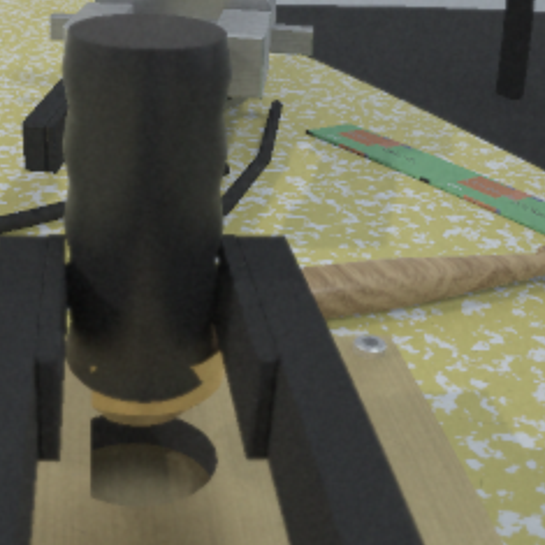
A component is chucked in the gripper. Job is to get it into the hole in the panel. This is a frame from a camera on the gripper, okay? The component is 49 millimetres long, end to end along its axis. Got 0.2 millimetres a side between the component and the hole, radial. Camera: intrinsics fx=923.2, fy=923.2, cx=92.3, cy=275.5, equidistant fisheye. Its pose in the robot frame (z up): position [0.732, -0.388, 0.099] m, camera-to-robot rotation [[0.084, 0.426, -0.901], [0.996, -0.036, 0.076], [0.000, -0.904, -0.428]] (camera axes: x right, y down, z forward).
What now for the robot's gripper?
It's lined up and straight, so guide it straight in.

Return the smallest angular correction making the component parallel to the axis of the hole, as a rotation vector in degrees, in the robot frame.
[0, 0, 0]

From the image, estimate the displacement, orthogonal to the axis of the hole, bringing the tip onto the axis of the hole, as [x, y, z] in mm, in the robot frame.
[0.0, 0.0, 0.0]

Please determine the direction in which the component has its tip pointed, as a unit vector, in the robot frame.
[0.00, 0.00, -1.00]

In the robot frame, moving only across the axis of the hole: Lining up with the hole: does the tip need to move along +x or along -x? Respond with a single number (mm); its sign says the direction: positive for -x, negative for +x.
0.0

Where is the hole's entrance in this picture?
(136,455)

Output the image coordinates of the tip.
(138,395)

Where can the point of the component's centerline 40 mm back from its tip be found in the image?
(145,106)

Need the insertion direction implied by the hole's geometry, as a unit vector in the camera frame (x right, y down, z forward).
[0.00, 0.90, 0.43]

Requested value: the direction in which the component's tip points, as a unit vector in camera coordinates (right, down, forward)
[0.00, 0.90, 0.43]

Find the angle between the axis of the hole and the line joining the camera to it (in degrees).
54 deg

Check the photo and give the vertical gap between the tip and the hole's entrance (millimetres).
10.1 mm

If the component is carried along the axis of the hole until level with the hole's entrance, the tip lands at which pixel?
(136,455)
